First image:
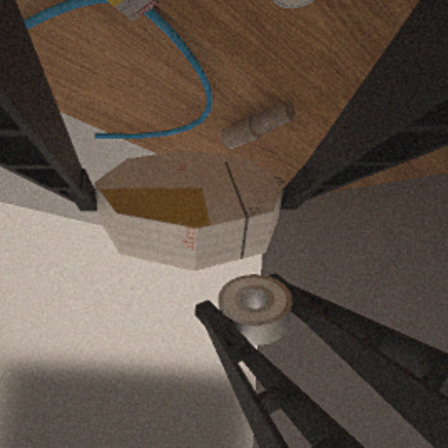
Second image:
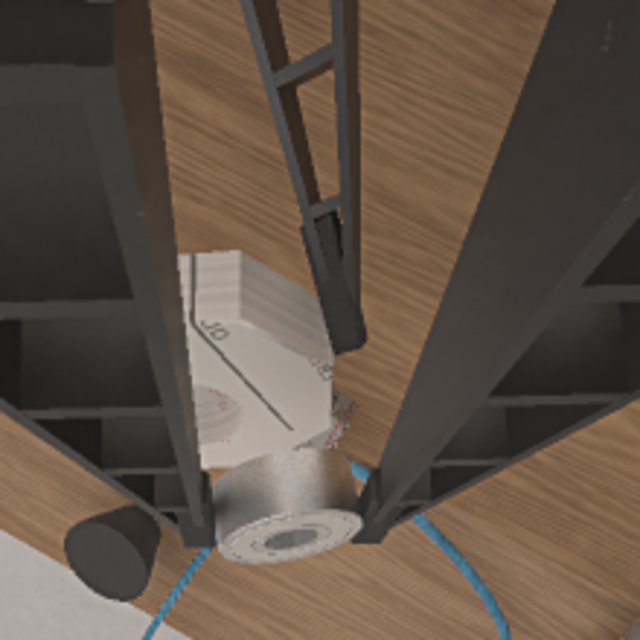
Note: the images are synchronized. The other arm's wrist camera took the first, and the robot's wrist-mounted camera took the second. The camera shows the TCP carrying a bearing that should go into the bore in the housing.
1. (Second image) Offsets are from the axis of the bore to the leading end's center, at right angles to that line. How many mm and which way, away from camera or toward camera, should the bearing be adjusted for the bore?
28.6 mm away from the camera.

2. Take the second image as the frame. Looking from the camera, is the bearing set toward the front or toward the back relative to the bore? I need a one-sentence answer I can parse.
It is set toward the front.

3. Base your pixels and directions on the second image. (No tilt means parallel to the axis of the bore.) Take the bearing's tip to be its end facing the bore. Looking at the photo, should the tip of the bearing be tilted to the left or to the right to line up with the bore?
To the right.

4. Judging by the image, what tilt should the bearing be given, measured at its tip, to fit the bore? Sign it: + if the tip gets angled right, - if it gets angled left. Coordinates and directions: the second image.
10°
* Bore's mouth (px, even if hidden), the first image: (174, 219)
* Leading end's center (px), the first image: (254, 298)
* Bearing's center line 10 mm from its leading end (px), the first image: (254, 314)
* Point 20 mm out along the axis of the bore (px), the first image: (174, 259)
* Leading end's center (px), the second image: (280, 483)
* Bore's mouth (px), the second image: (184, 417)
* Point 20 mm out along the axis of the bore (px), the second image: (182, 488)
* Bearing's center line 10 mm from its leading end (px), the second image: (288, 527)
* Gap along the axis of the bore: 3.13 cm
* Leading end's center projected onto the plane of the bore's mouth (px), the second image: (279, 351)
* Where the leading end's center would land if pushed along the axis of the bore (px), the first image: (265, 234)
